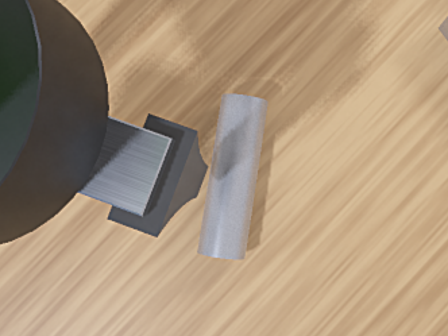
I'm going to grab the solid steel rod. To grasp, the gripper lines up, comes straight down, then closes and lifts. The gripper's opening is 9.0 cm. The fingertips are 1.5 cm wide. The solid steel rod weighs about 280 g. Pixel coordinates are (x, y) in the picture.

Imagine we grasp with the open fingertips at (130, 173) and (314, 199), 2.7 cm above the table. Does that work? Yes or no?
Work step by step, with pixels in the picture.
Way in: clear.
Between the pads: nothing. They close 0.3 cm short of it.
Answer: No
